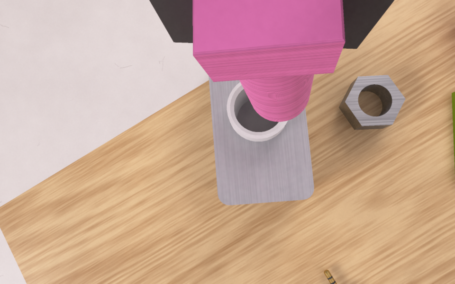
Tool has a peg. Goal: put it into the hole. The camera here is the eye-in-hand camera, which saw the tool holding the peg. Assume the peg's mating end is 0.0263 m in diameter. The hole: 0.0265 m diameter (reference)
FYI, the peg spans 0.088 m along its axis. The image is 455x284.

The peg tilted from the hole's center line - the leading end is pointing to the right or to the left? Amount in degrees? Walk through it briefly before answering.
Leading end at (279, 92)
50 mm back along its center line: (273, 50)
If it were straight, that would be at (291, 49)
The difference has a component of 17.7 px to the left
At about 3.4 px/mm, that's 17.7 / 3.4 = 5.2 mm
Its rear end leans asin(5.2 / 50) = 6° that way, so its leading end points to the right
Final answer: Right, 6°
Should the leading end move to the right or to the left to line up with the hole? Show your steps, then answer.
Leading end at (279, 92), hole at (258, 107)
Gap along the axis ≈ 31.5 mm
Pushed straight in, it lands at (275, 107)
Its miss has a component of 16.4 px to the right
Scale that way ≈ 1.9 px/mm
Offset = 16.4 / 1.9 = 8.6 mm
Final answer: Left
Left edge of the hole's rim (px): (233, 107)
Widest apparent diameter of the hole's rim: 50 px
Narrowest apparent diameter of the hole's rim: 48 px
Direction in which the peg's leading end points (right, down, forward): [0.19, 0.12, 0.97]
